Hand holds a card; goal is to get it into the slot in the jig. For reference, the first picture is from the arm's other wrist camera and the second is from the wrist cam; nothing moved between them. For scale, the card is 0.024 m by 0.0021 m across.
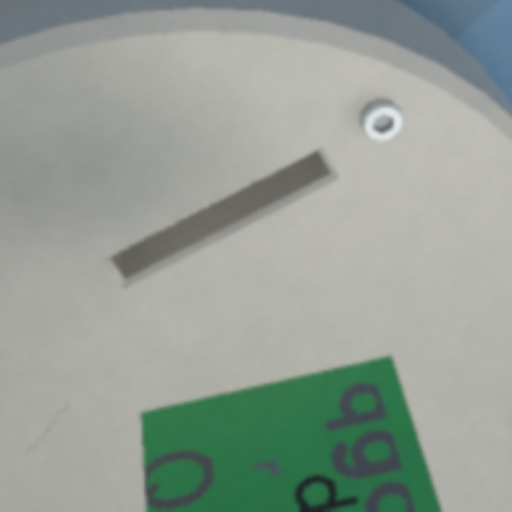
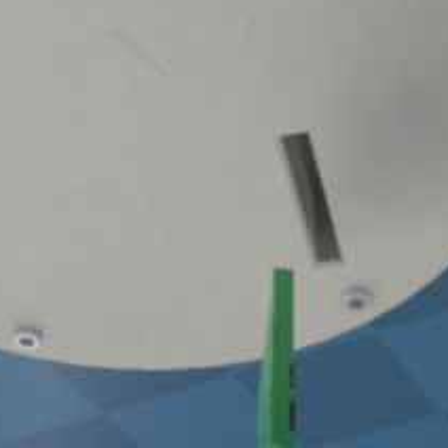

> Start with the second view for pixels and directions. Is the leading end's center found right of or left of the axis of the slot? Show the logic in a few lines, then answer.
Leading end at (274, 335), slot at (313, 204)
Gap along the axis ≈ 18.6 mm
Pushed straight in, it lands at (271, 206)
Its miss has a component of 42.0 px left
Scale that way ≈ 7.55 px/mm
Offset = 42.0 / 7.55 = 5.6 mm
So: left
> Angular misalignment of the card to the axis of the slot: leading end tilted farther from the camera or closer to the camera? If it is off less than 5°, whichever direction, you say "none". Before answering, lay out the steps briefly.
If it were straight, the card would be seen about 57° from end-on
It's seen about 55° from end-on
Its rear end leans 57 - 55 = 2° closer to the camera, so its leading end points farther from the camera
So: none
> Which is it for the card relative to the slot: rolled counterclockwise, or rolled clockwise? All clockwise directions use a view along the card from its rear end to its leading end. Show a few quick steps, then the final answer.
Across its leading end, its midline runs from (265, 334) to (284, 336)
Matched to the slot, that would run from (266, 336) to (283, 334)
So it's rolled about 16° clockwise
So: clockwise
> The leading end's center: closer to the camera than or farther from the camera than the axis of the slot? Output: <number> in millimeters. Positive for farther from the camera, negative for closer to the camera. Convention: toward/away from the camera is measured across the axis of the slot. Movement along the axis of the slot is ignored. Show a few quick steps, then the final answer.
The second view: leading end at (274, 335), slot at (313, 204)
The first view: leading end at (268, 389), slot at (221, 218)
Let g be the gap along the axis, d the offset away from the second view's camera, and s the offset to the right in the second view
s ≈ -5.6 mm
In the second view it looks 14.3 mm out along the axis: 0.76 g + 0.64 d + 0.02 s = 14.3
In the first view it looks 0.9 mm across the axis (right is positive): 0.99 d - 0.13 s = 0.9
Solving: g = 18.8 mm, d = 0.2 mm
So: 0.2
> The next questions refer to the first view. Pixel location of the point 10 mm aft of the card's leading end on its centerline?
(285, 485)
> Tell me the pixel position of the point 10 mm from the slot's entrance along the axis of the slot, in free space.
(235, 283)
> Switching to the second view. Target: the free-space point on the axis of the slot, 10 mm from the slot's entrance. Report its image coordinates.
(318, 269)
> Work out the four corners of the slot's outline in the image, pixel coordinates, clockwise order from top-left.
(280, 139), (308, 135), (343, 263), (317, 266)
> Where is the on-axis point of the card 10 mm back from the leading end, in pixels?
(273, 420)
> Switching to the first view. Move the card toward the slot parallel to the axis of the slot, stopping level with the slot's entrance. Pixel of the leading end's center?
(237, 256)
